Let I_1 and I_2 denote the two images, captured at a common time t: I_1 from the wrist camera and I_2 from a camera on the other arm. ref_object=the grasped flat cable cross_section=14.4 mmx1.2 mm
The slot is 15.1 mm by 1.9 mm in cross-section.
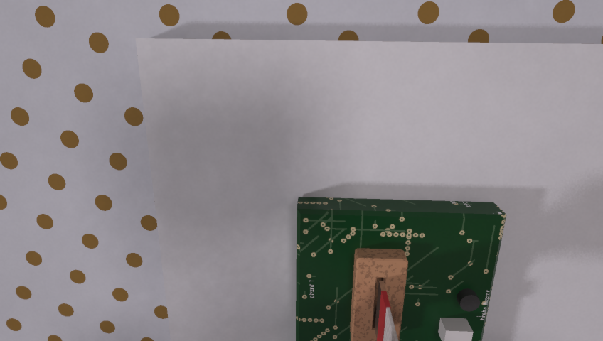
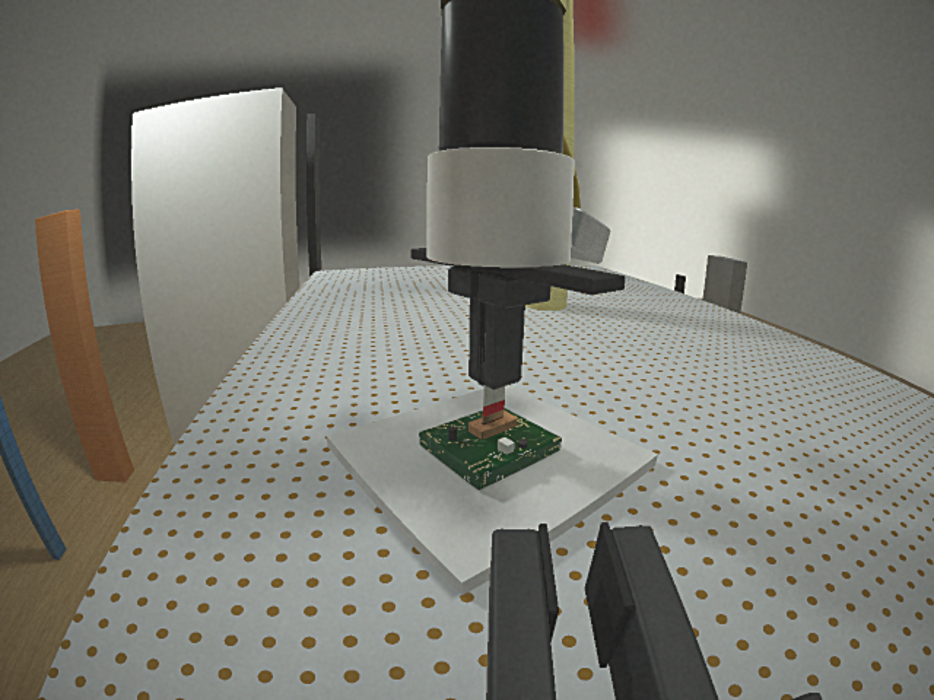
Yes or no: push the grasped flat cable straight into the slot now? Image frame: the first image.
Yes. It's lined up and straight, so push it straight in.
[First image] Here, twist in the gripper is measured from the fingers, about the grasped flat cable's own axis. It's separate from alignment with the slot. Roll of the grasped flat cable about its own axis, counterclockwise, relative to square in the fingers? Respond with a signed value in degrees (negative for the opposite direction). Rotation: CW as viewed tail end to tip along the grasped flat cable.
0
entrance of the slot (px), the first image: (378,304)
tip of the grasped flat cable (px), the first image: (379,305)
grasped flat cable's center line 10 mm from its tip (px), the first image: (385,333)
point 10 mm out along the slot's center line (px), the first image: (385,332)
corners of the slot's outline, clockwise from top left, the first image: (377,278), (384,278), (380,328), (372,328)
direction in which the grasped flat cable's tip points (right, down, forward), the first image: [0.04, -0.32, 0.95]
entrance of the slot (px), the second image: (493,420)
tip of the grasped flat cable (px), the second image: (493,419)
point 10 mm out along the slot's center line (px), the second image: (494,403)
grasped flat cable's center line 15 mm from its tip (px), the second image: (494,394)
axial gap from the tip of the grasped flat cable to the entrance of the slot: 0.5 mm
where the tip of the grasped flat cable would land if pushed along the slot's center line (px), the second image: (493,420)
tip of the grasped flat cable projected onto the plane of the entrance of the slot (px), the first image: (378,304)
